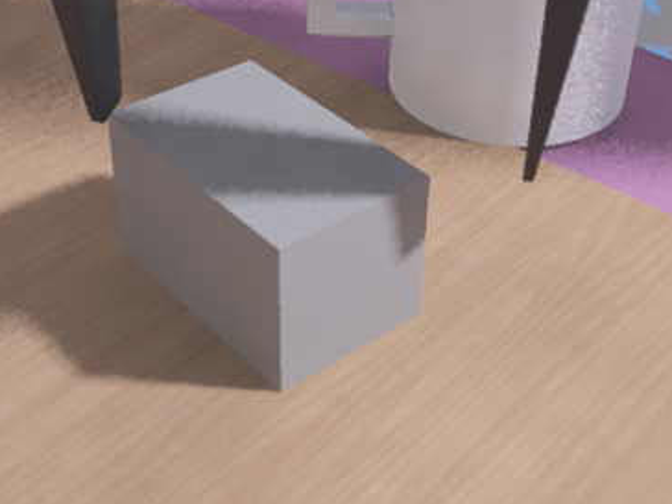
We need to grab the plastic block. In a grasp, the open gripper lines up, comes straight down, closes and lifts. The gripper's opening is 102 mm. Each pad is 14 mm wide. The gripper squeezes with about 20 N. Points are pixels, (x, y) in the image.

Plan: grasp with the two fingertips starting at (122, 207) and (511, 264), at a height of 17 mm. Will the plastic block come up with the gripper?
No
